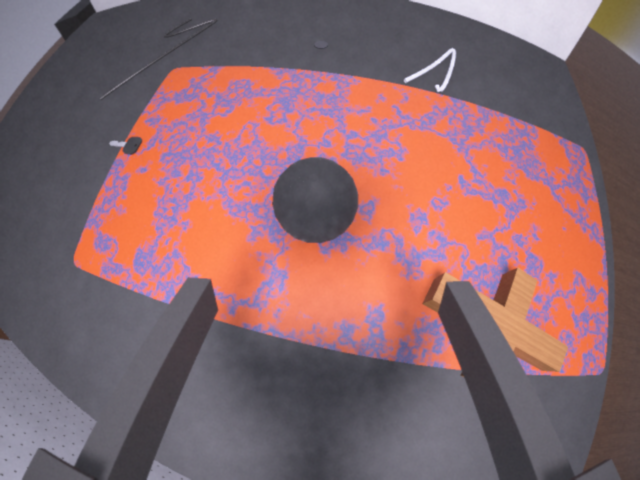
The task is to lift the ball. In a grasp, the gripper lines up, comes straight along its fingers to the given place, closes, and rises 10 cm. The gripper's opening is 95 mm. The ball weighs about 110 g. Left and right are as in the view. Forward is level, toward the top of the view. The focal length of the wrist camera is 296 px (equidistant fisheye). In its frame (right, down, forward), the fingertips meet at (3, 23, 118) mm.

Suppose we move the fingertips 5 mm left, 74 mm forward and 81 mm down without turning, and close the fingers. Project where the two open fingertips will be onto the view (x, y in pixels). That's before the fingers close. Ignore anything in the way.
(257, 212) and (384, 213)

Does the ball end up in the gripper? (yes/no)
no

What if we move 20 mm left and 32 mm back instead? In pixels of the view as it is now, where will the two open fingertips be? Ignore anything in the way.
(170, 361) and (396, 375)

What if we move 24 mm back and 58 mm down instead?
(248, 346) and (407, 349)
